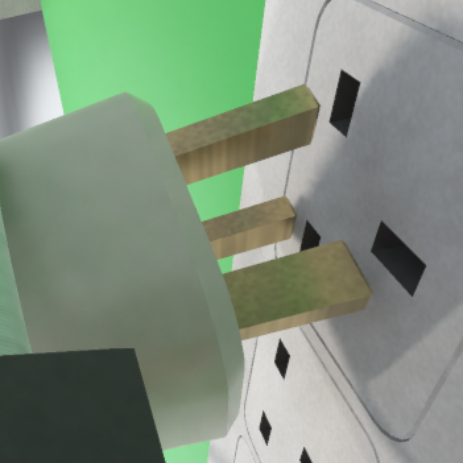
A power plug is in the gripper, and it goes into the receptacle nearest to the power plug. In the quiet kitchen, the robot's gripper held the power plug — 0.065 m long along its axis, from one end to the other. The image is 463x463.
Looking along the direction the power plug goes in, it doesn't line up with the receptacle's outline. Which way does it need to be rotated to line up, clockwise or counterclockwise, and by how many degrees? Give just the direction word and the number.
counterclockwise 19

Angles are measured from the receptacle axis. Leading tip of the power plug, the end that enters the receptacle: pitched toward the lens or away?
Toward the lens

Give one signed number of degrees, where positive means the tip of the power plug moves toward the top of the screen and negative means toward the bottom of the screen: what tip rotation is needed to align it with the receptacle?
-8

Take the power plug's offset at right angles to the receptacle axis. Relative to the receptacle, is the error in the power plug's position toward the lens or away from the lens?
Away from the lens
